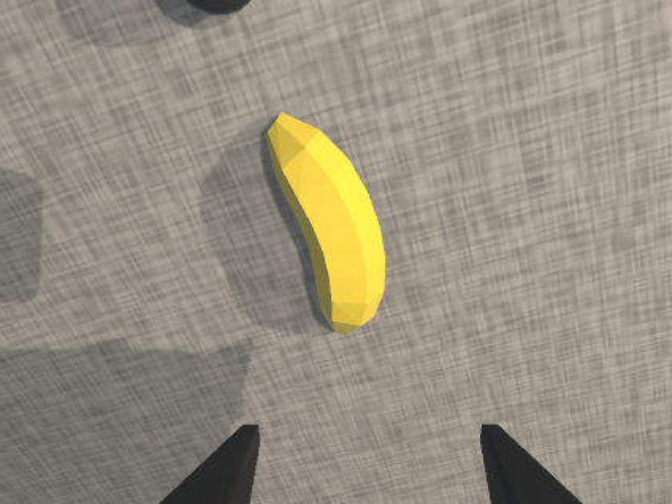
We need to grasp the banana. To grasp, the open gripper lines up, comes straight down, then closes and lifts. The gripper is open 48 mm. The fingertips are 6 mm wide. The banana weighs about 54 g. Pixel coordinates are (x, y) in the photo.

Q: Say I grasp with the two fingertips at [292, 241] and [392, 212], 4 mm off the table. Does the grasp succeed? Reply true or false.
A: true
